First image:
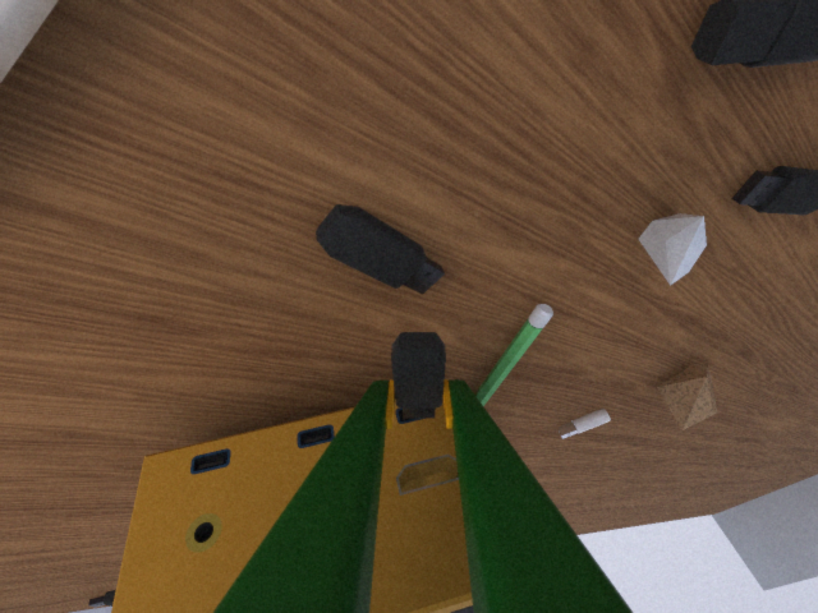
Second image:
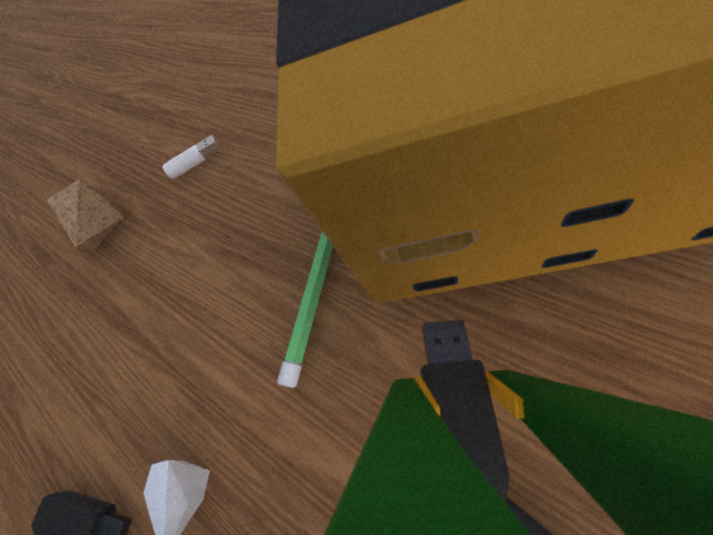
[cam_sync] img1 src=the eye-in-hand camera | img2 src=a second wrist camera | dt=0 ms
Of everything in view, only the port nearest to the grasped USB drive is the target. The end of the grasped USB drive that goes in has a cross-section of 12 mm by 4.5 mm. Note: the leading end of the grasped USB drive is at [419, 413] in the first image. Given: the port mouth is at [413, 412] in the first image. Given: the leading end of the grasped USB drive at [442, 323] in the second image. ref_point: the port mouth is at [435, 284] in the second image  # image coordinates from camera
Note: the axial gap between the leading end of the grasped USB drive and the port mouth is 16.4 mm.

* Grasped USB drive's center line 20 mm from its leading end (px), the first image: [418, 385]
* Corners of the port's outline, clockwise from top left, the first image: [397, 410], [426, 403], [429, 414], [400, 421]
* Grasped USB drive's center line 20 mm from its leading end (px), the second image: [455, 394]
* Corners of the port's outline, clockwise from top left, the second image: [415, 284], [454, 277], [454, 283], [417, 290]
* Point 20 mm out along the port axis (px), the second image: [447, 341]
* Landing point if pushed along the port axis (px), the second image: [432, 274]
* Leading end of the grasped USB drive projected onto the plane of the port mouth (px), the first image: [419, 431]

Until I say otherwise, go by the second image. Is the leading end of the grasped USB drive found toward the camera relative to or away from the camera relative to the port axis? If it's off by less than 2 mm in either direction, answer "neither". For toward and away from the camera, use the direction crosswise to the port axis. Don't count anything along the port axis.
Toward

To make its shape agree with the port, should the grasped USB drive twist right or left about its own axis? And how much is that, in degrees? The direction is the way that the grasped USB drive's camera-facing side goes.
Left, 14°

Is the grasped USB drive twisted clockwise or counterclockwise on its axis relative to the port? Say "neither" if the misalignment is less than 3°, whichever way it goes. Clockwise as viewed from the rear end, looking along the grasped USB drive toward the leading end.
Clockwise
